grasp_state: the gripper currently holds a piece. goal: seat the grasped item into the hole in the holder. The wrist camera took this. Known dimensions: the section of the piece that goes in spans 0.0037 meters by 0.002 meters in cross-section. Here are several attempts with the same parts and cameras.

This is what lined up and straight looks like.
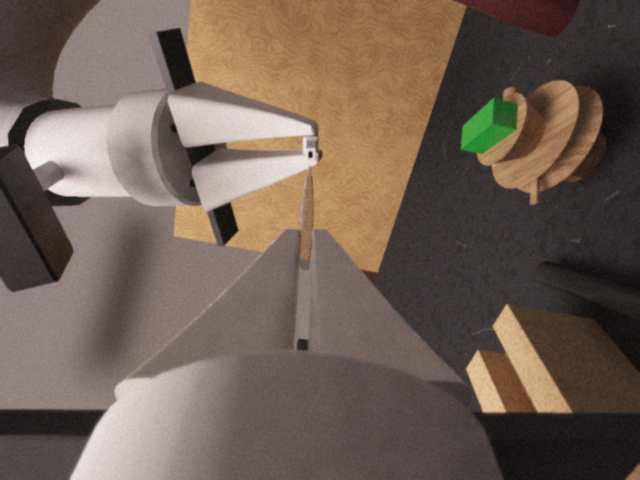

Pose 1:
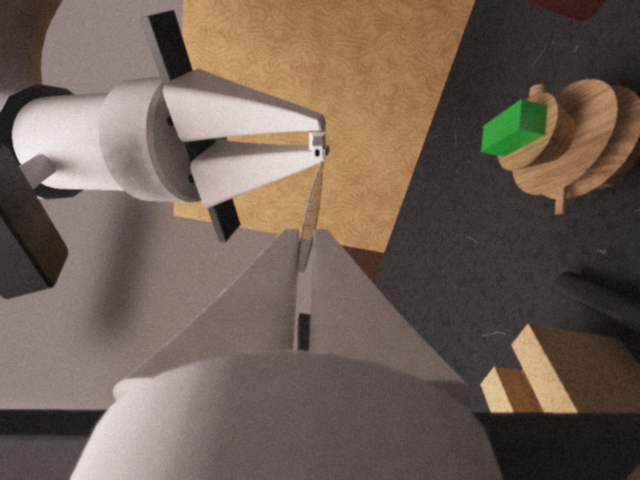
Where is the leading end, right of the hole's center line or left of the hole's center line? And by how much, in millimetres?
2 mm right
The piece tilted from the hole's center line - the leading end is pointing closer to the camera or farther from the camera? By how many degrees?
1 deg farther
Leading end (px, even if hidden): [321, 162]
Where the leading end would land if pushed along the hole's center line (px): [321, 157]

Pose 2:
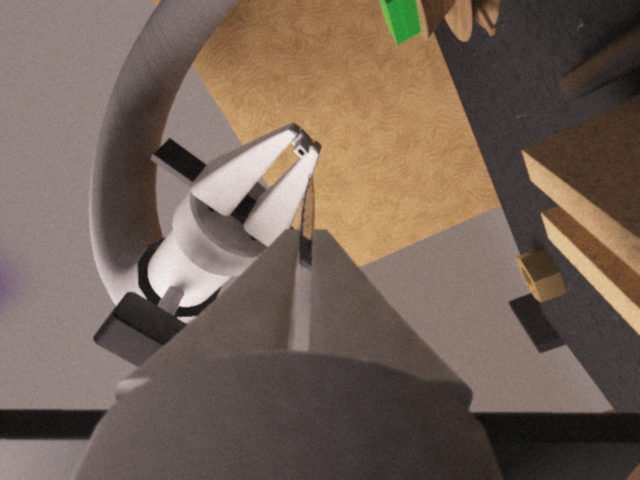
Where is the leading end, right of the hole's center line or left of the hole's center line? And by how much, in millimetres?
6 mm right
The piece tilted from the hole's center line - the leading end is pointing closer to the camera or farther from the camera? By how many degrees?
2 deg farther
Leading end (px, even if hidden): [311, 175]
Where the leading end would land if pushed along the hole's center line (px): [312, 157]

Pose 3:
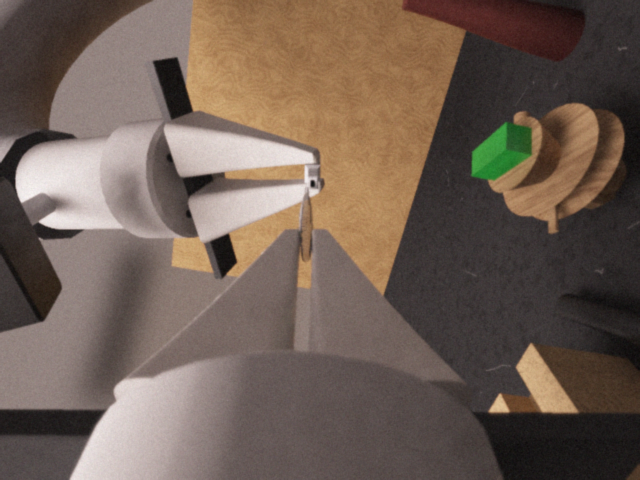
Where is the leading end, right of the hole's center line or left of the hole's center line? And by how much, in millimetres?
3 mm left
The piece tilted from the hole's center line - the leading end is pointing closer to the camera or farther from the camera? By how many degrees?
7 deg farther
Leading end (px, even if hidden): [306, 189]
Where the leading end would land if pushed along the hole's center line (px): [307, 188]

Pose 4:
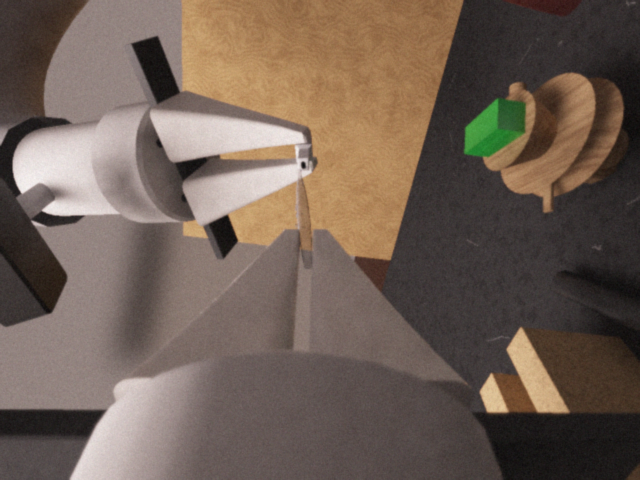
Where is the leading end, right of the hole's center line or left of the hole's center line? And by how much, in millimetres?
2 mm left
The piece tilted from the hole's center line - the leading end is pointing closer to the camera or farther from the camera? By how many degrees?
4 deg farther
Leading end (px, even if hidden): [299, 171]
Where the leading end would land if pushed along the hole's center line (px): [299, 169]

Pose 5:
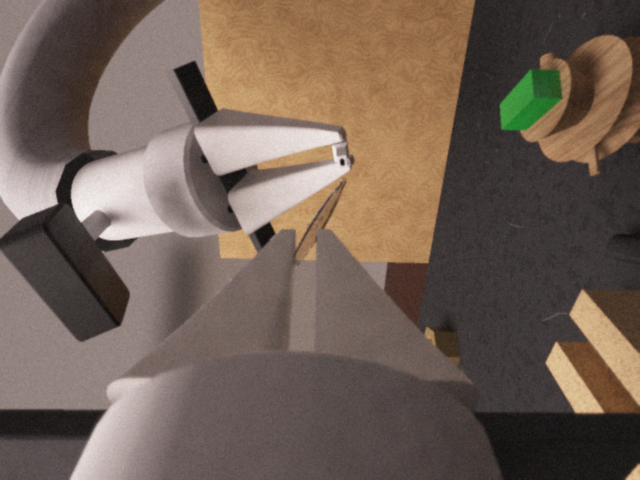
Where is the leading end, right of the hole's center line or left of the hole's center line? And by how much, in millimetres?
0 mm
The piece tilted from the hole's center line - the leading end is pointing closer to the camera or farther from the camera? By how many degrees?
7 deg farther
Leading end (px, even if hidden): [345, 180]
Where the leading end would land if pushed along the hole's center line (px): [343, 169]

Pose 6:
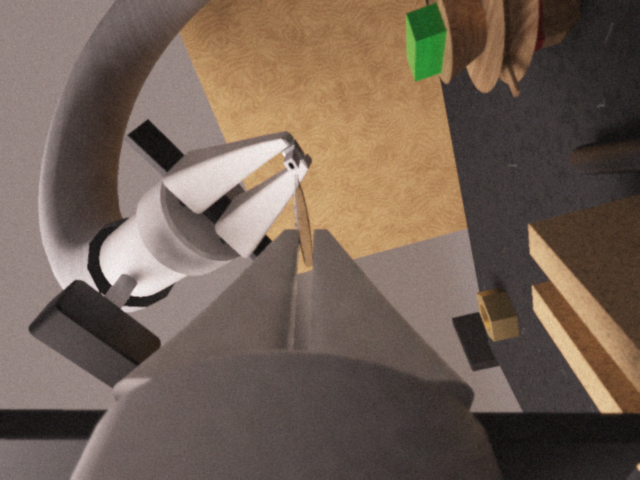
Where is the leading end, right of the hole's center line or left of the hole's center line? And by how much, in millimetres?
3 mm right
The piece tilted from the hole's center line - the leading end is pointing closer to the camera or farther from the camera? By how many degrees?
5 deg farther
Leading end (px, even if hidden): [296, 176]
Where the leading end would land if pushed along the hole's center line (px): [297, 167]

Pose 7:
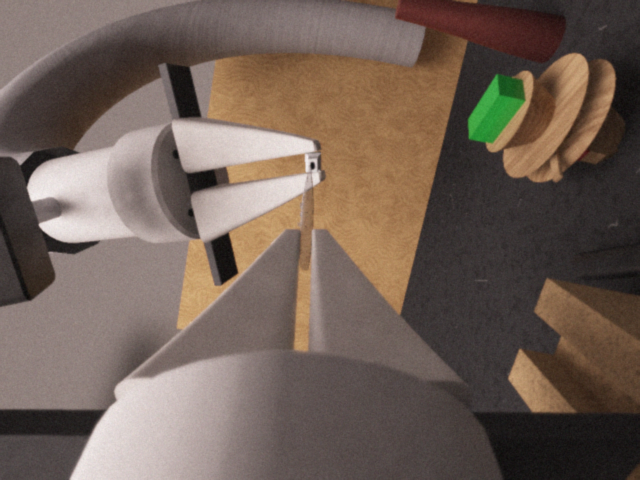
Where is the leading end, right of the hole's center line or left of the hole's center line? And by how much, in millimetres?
1 mm left
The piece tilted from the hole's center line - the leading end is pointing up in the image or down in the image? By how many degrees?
16 deg up
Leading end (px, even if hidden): [309, 168]
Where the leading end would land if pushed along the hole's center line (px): [310, 166]
